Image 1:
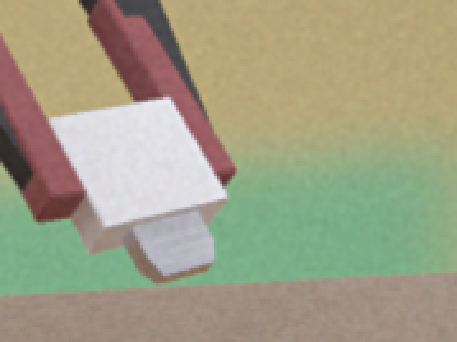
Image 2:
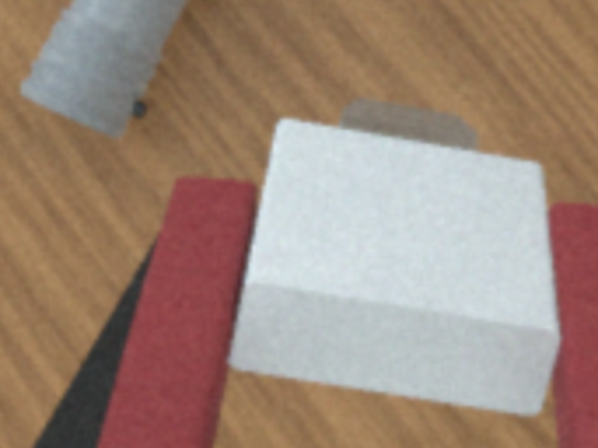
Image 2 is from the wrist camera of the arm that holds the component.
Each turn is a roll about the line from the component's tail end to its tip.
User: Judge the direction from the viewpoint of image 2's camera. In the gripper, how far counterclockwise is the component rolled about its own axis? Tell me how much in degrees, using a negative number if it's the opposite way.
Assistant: -7
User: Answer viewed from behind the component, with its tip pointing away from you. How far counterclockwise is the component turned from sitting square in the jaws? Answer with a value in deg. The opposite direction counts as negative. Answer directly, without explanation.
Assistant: -7
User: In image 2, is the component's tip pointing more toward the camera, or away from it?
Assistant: Away
